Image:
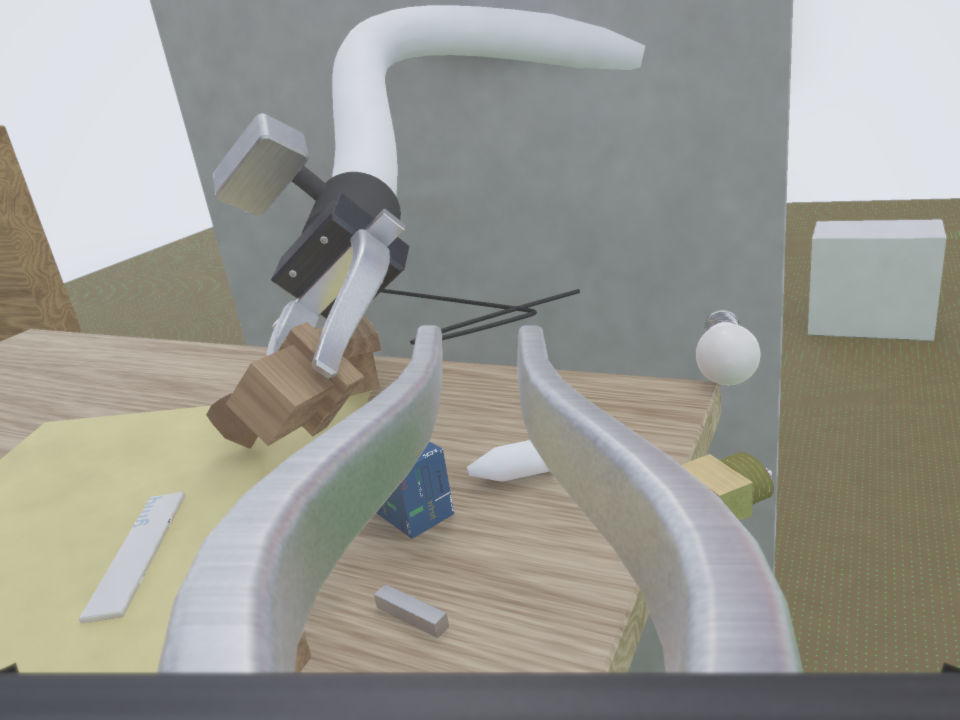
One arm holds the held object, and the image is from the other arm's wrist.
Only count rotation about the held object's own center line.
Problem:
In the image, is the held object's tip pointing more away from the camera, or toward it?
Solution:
toward

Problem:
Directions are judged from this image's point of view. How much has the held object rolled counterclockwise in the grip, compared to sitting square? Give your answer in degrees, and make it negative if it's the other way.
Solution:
10

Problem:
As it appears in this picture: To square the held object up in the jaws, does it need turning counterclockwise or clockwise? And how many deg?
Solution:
clockwise, 10 degrees

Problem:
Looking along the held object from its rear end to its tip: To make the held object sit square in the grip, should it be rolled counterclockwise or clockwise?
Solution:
counterclockwise

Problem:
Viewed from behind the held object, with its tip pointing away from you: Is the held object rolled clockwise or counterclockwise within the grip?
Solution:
clockwise
